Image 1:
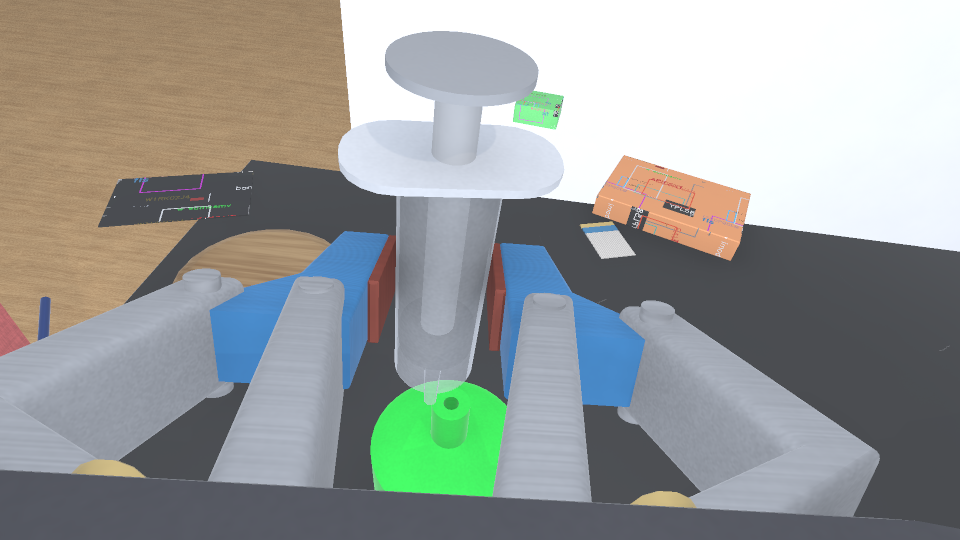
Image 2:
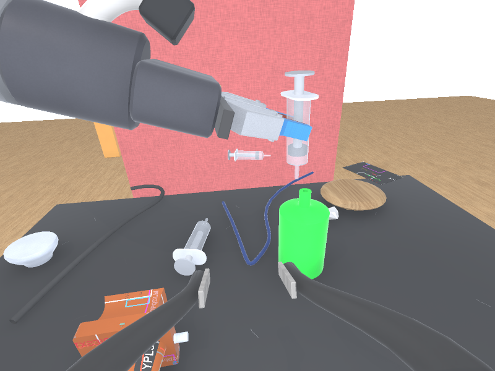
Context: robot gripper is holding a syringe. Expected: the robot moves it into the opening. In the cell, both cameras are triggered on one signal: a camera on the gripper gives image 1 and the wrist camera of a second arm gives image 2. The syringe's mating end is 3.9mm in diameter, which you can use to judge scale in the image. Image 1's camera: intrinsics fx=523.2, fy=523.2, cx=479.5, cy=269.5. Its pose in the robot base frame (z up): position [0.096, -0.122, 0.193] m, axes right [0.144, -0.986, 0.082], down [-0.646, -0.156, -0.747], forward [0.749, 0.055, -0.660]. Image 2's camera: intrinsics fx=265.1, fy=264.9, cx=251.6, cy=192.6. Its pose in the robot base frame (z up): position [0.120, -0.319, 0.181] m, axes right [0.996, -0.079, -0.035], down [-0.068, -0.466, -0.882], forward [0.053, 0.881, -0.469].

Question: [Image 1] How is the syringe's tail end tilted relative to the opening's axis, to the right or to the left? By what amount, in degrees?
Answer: right, 2°

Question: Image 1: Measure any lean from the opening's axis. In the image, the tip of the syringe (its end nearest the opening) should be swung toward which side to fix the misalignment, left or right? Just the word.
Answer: right

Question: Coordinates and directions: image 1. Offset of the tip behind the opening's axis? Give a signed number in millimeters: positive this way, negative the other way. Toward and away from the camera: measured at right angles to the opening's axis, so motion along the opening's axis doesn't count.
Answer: -6

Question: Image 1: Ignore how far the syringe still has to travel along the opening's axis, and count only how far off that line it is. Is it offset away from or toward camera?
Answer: Toward

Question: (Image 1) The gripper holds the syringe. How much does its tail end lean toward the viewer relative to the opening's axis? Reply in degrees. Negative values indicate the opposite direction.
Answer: +2

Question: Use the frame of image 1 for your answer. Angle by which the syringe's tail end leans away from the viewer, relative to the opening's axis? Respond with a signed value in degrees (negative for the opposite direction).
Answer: -2

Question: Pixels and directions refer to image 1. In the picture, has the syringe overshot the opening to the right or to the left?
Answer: It has overshot to the left.

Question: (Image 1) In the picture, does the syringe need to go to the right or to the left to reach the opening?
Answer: It needs to go to the right.

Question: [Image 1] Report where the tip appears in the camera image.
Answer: (429, 399)

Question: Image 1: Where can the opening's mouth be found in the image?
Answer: (451, 403)

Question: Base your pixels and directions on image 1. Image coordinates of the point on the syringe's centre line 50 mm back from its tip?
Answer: (444, 254)

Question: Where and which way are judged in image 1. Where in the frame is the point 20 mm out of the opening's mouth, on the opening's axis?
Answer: (454, 357)

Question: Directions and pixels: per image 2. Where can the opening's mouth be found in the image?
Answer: (305, 190)

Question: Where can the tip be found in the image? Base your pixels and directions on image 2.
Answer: (296, 178)

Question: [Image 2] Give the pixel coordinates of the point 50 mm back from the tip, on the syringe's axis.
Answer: (298, 122)

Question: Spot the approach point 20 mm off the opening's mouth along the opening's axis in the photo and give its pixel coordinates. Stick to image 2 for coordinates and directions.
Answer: (306, 170)

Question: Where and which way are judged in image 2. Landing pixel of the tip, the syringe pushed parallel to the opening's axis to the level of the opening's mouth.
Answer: (296, 189)

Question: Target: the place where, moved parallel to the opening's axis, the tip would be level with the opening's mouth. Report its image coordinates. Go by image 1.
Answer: (429, 422)

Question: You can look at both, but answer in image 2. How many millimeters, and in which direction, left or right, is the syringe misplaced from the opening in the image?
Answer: 8 mm, left
